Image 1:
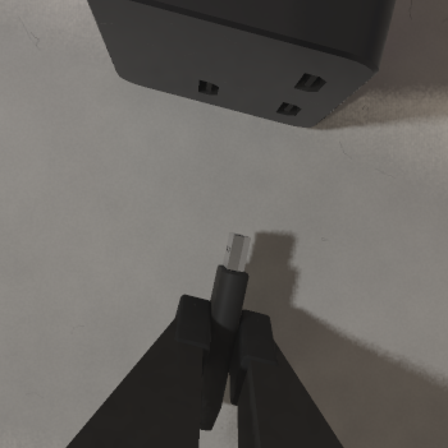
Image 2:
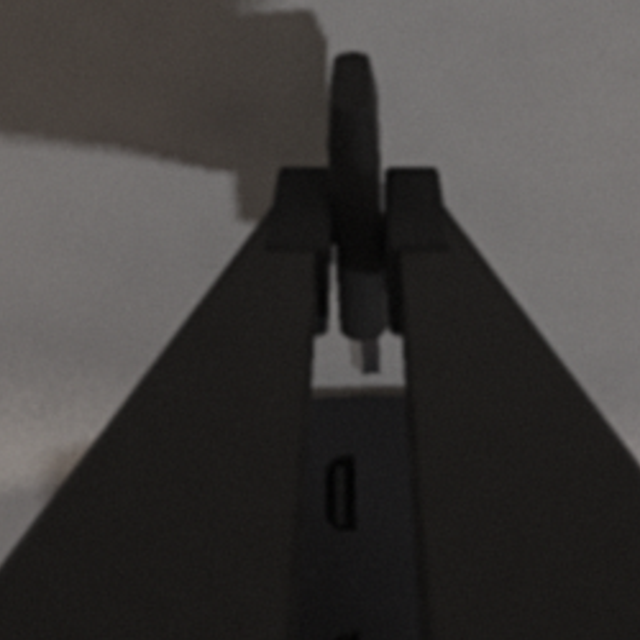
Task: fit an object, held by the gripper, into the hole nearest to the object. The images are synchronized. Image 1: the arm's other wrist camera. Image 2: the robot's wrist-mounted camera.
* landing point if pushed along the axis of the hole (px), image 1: [273, 106]
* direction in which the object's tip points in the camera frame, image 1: [0.21, -0.98, 0.05]
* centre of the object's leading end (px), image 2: [365, 340]
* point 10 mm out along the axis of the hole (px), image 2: [339, 451]
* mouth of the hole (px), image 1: [288, 110]
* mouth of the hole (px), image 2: [340, 492]
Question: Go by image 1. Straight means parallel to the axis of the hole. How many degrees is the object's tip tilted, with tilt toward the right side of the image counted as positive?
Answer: -2°
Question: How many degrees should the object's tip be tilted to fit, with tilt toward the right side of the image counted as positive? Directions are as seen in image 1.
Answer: 2°
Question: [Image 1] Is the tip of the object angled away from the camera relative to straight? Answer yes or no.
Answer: no
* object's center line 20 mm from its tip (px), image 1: [224, 311]
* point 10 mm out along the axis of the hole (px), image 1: [279, 146]
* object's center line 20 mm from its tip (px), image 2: [360, 239]
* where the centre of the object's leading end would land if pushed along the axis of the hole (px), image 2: [365, 488]
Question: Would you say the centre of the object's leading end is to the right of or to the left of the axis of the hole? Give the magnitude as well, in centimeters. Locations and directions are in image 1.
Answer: 0.4 cm left
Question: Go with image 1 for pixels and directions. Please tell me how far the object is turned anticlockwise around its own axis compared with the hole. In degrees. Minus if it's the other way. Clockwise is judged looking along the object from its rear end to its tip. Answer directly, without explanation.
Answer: -1
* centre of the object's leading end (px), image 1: [240, 234]
